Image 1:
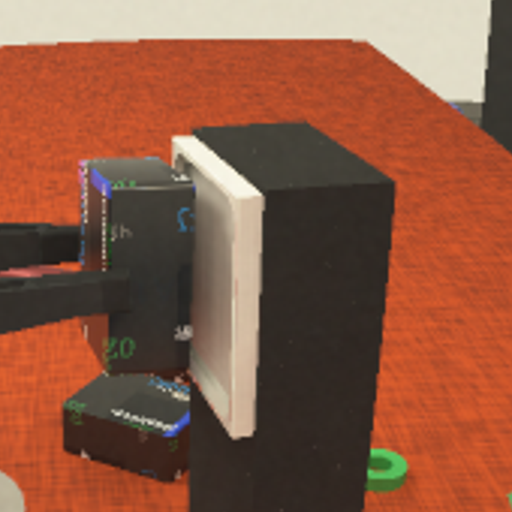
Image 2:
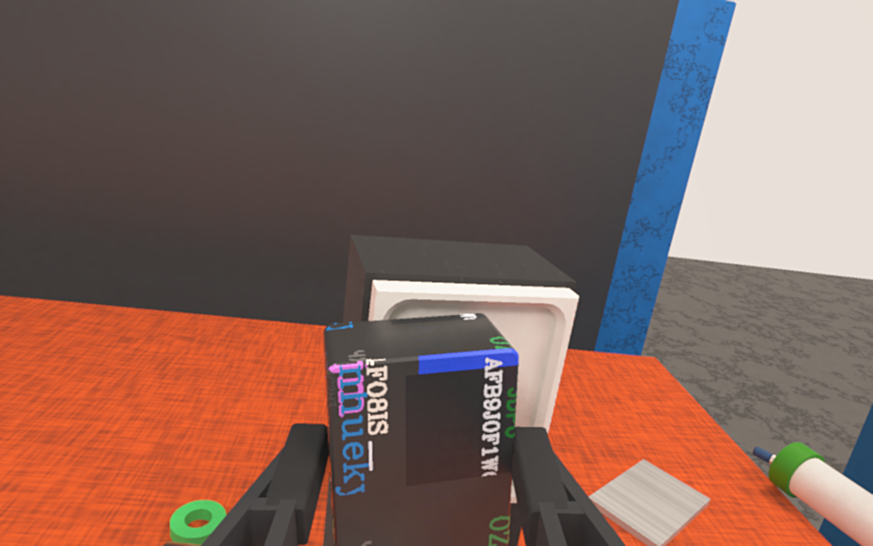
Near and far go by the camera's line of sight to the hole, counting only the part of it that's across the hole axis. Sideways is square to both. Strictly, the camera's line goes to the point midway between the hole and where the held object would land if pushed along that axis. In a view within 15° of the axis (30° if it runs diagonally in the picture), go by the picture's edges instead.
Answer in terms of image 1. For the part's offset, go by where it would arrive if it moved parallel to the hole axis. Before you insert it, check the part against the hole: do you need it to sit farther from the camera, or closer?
Closer
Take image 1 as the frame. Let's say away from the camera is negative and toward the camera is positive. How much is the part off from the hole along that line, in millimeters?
-15.4 mm
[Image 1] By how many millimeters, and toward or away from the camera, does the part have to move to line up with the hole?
15.4 mm toward the camera.
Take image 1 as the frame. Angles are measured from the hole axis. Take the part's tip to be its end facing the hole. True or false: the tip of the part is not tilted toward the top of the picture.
True
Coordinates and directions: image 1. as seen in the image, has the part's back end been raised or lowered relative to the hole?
it's been raised.
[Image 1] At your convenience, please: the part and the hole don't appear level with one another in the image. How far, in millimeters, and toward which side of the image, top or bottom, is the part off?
Toward the top, 7.4 mm
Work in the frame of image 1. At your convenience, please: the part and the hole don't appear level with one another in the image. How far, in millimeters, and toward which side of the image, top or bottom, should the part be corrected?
Toward the bottom, 7.4 mm
